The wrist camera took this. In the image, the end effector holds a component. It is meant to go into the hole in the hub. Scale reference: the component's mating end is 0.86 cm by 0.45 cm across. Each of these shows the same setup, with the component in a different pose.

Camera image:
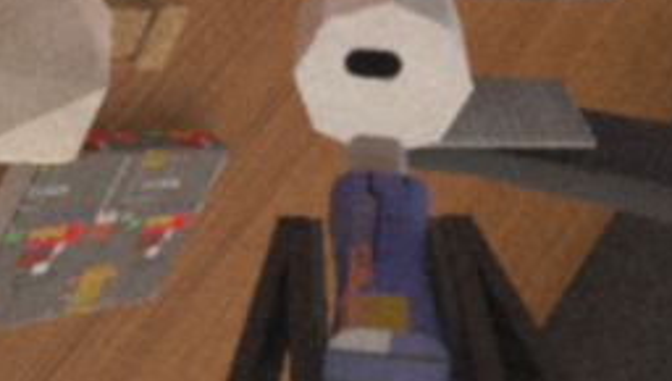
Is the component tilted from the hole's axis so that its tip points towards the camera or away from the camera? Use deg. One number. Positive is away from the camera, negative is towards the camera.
0
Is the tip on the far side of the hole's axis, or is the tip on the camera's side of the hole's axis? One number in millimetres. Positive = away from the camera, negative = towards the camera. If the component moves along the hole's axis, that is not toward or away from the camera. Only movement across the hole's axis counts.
0.0
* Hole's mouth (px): (373, 64)

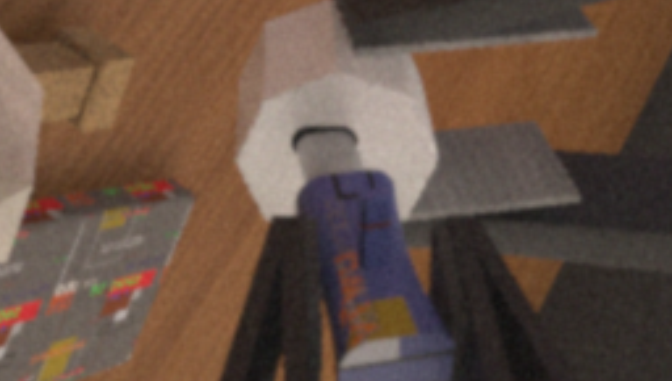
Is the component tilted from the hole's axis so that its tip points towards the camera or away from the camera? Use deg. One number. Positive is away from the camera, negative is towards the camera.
-3
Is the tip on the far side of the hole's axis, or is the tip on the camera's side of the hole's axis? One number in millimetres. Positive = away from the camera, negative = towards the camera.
-0.3
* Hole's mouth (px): (324, 142)

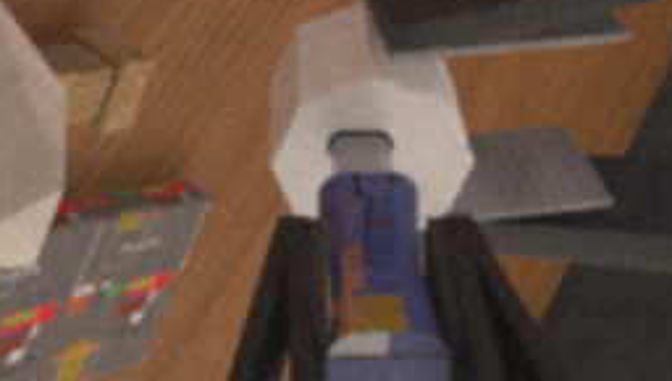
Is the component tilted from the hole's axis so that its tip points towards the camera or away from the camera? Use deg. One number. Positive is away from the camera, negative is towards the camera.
0
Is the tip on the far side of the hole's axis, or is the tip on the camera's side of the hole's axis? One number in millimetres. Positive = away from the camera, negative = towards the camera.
0.0
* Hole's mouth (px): (360, 146)

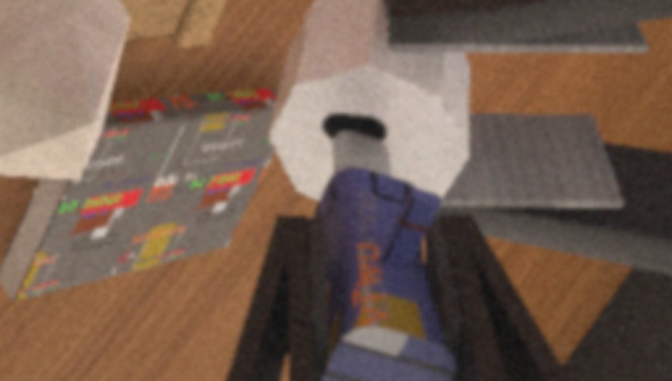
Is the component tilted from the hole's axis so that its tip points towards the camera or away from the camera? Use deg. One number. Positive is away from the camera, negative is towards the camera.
7
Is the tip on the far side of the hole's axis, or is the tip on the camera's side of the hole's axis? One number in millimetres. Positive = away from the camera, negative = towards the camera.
0.7
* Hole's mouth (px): (354, 129)

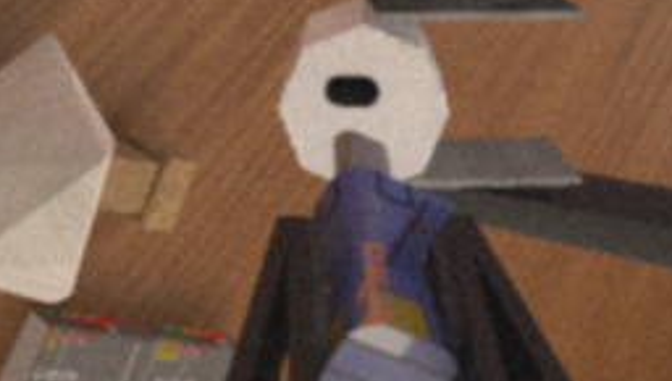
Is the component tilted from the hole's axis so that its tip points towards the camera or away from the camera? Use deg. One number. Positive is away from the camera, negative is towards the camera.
-16
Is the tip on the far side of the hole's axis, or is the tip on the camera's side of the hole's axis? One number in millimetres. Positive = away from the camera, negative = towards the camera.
-2.0
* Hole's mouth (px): (352, 91)

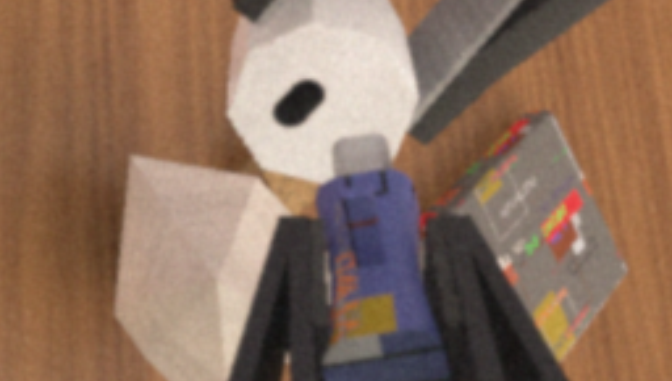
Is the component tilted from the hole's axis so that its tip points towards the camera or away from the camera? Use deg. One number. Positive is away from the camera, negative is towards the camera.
0
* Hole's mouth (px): (298, 103)

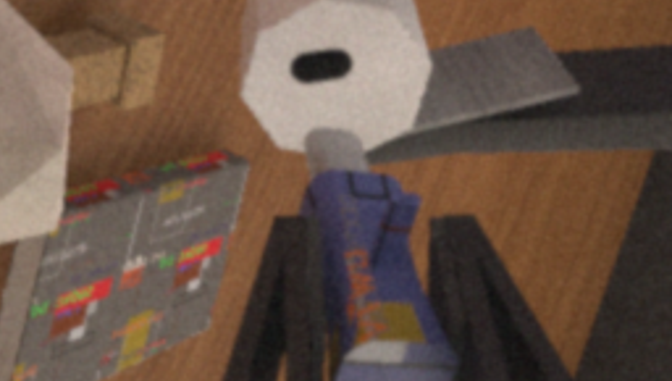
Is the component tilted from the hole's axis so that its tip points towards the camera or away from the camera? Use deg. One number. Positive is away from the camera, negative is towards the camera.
-4
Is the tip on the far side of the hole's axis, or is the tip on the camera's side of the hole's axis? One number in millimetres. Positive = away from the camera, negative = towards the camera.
5.0
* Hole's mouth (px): (321, 66)

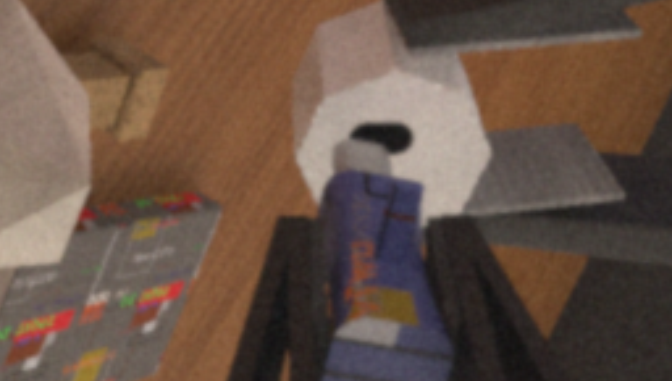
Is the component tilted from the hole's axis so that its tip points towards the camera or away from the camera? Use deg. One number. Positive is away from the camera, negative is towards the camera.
2
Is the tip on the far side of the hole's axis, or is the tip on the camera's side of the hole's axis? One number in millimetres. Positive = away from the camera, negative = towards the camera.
-1.6
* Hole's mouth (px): (381, 138)
